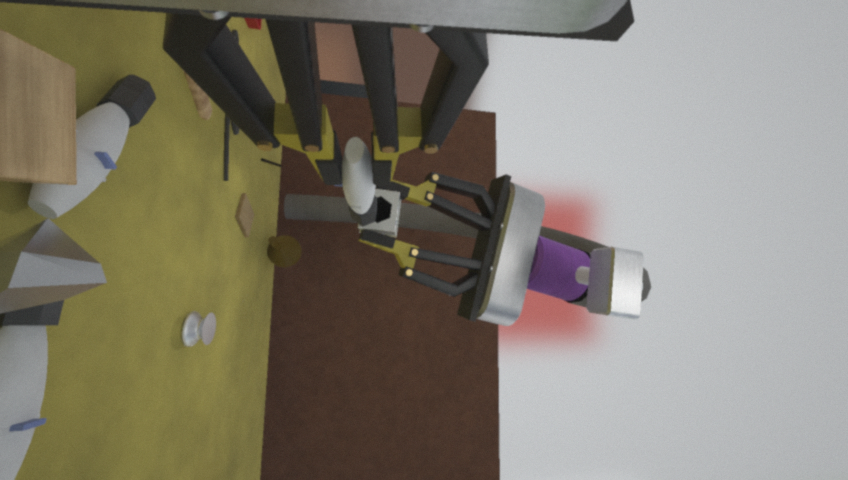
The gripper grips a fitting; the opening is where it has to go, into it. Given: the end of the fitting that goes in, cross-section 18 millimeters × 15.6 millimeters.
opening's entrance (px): (379, 209)
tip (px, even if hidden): (364, 215)
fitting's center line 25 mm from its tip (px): (362, 203)
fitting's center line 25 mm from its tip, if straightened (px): (361, 209)
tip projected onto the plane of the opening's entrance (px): (364, 215)
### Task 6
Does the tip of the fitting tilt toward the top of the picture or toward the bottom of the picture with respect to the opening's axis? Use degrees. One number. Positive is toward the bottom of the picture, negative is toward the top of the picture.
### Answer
8
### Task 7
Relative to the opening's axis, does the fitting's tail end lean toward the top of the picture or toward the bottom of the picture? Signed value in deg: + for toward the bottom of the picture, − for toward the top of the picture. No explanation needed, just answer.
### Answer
-8
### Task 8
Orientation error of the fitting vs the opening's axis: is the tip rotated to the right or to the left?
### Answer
left
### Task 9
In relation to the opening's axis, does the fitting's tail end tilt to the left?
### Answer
no
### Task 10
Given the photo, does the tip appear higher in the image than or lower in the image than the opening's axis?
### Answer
lower
